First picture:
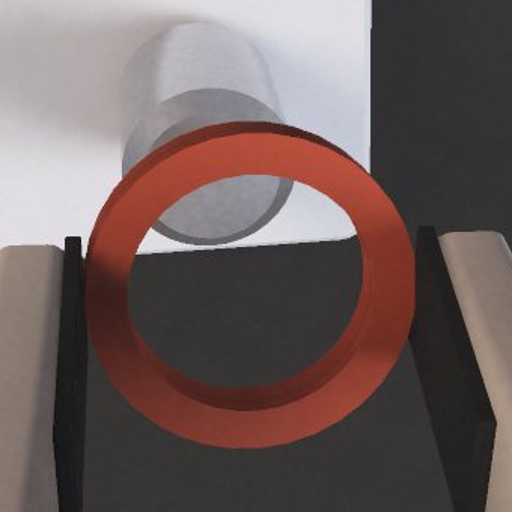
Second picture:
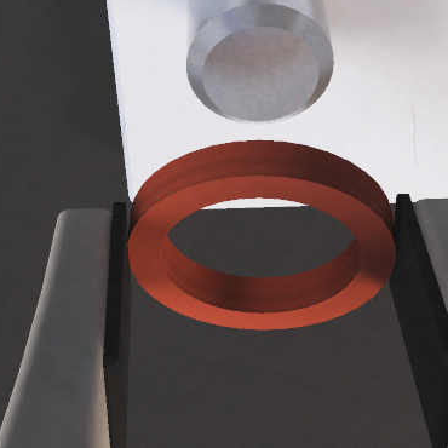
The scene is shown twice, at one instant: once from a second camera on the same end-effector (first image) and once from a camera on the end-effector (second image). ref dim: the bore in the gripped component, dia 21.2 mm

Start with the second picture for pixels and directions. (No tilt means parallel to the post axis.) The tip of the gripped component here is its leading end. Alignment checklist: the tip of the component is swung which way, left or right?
right

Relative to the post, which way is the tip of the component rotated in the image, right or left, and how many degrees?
Right, 3 degrees

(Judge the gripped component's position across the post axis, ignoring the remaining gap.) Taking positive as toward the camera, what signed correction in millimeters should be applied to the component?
+2.2 mm

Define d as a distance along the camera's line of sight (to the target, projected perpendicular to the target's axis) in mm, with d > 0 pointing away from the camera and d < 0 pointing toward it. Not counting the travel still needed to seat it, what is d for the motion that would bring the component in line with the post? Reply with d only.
-2.2

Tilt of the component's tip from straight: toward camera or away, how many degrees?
Toward, 11°

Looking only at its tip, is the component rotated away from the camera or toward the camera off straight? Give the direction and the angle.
Toward the camera, 11°

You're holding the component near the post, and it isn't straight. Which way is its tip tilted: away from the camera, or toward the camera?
toward

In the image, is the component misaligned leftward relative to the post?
Yes

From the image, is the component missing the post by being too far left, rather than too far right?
Yes
